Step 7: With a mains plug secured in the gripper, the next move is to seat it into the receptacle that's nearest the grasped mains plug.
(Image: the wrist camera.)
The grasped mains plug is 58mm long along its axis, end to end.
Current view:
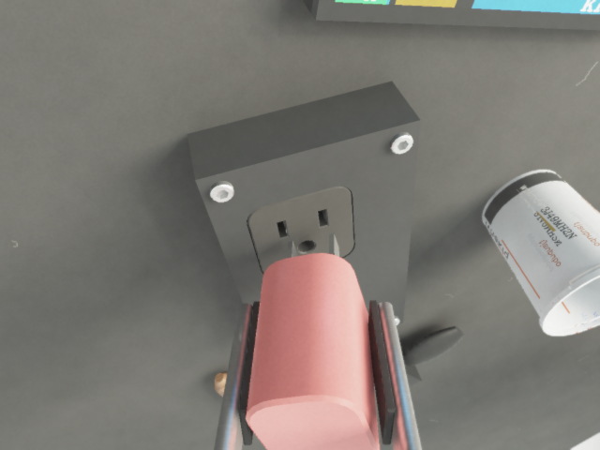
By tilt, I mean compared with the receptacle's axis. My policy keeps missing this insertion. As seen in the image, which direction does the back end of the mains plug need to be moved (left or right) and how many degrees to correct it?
Right, 15 degrees
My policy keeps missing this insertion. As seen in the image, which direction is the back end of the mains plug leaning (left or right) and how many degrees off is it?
Left, 15 degrees
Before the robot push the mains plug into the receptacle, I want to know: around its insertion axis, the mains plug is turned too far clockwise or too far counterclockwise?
Too far counterclockwise
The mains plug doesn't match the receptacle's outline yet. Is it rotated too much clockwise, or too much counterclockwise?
It's rotated too much counterclockwise.
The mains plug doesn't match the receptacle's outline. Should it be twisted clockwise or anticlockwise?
clockwise
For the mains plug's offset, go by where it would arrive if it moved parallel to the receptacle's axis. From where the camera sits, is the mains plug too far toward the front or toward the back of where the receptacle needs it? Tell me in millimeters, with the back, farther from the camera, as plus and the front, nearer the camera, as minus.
+4.4 mm
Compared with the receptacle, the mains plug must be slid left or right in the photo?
Left
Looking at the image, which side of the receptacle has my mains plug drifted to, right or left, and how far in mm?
Right, 1.7 mm
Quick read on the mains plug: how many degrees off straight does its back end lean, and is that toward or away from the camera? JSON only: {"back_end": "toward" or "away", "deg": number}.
{"back_end": "toward", "deg": 10}
